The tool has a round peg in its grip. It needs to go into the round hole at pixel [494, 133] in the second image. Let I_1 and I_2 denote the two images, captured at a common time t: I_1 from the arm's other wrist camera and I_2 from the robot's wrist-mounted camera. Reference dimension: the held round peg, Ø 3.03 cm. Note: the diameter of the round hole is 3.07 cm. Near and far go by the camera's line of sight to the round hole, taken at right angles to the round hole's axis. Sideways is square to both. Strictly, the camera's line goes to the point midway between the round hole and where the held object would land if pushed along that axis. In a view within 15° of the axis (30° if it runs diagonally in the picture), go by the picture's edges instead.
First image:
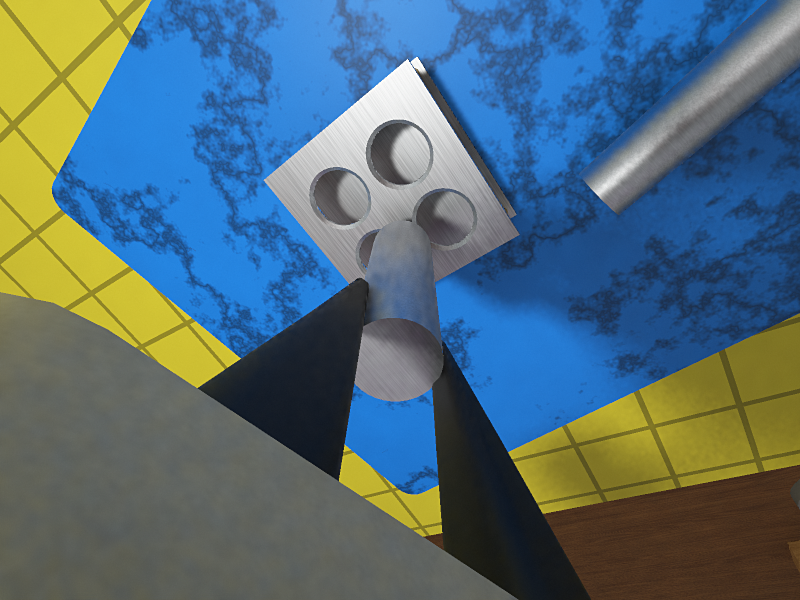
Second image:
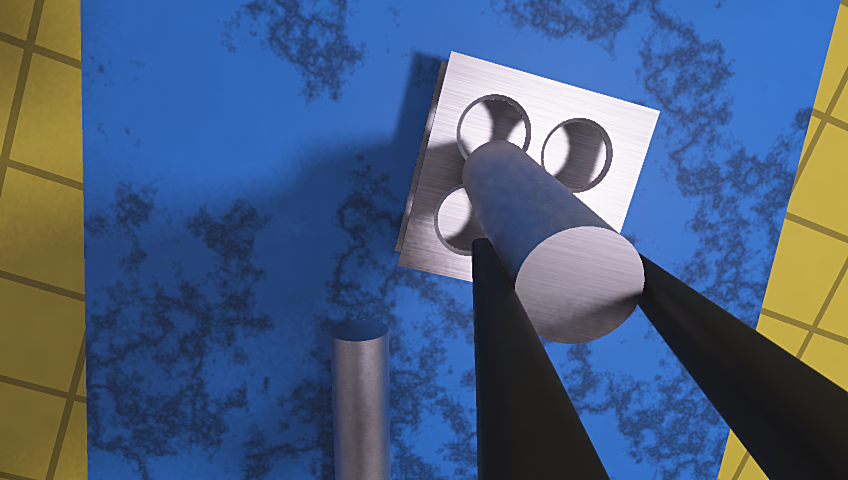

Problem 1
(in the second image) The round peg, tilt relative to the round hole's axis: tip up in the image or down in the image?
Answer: up

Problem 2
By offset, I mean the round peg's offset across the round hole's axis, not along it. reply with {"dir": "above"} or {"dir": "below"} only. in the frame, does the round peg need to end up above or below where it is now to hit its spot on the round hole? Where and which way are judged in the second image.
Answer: {"dir": "above"}

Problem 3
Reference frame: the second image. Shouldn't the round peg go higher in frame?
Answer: Yes

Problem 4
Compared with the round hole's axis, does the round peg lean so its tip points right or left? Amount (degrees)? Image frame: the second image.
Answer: right, 3°

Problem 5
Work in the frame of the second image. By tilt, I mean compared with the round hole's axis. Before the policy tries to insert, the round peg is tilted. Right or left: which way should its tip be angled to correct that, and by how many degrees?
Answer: Left, 3 degrees
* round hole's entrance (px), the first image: (384, 257)
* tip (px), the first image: (402, 248)
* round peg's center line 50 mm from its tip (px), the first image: (399, 286)
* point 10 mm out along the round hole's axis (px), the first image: (381, 265)
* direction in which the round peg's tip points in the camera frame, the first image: [0.03, -0.42, 0.91]
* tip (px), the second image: (497, 175)
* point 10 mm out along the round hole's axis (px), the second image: (499, 133)
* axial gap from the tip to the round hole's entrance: 14.2 mm
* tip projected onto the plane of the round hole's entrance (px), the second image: (489, 172)
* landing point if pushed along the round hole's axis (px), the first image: (406, 238)

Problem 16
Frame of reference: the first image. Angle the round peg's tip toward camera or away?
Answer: toward

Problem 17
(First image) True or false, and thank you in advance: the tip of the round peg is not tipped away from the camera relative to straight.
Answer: False
